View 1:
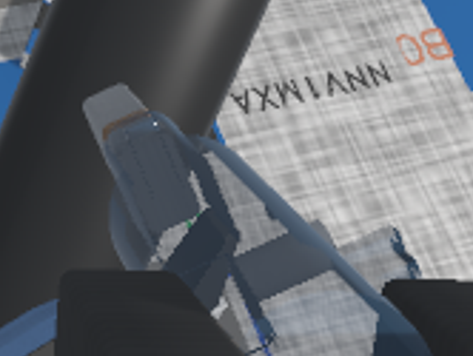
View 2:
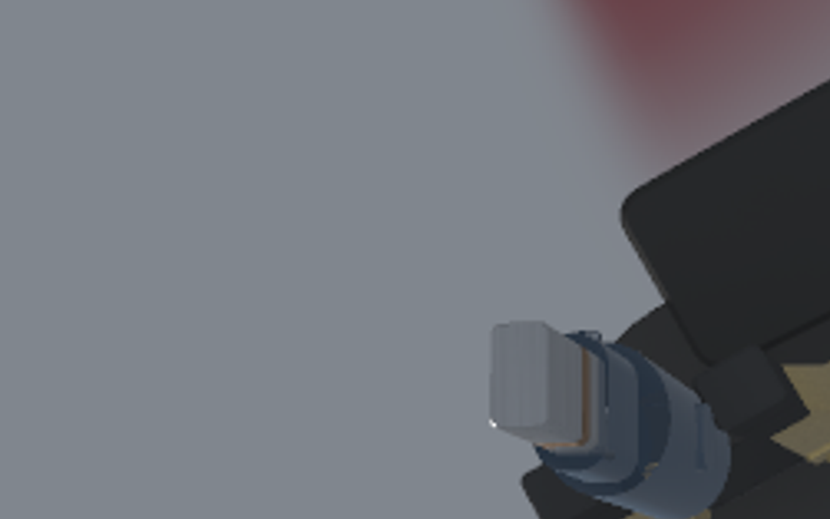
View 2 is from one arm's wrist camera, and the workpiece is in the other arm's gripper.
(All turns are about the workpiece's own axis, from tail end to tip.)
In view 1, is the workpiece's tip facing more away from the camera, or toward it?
Away
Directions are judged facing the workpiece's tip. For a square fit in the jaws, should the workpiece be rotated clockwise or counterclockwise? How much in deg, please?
28 deg counterclockwise
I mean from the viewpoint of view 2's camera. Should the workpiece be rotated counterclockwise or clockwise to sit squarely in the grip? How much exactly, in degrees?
28 deg counterclockwise
